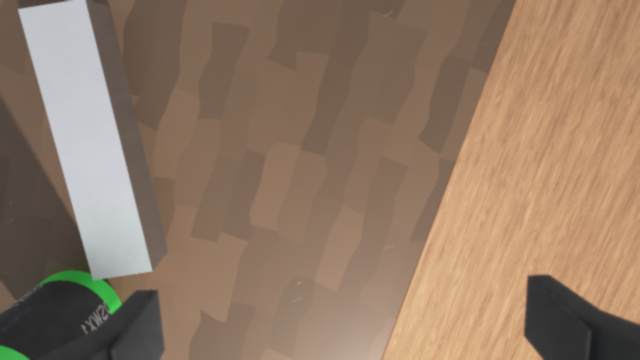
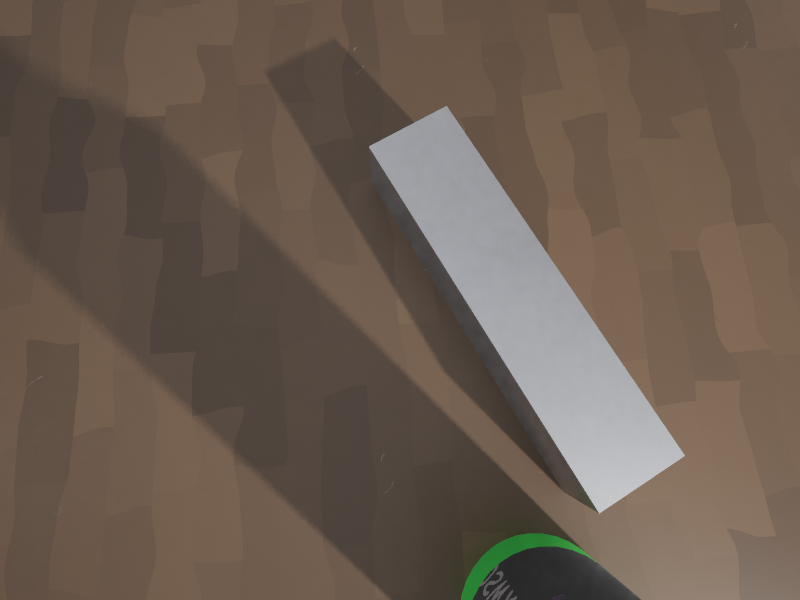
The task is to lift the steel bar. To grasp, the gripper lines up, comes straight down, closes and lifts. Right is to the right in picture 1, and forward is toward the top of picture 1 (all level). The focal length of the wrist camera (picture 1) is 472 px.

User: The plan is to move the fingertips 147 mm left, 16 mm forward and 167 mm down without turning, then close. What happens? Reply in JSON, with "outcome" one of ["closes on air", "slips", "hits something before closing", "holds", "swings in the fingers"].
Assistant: {"outcome": "holds"}

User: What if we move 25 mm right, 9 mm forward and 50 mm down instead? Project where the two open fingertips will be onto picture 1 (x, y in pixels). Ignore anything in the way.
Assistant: (274, 223) and (533, 214)
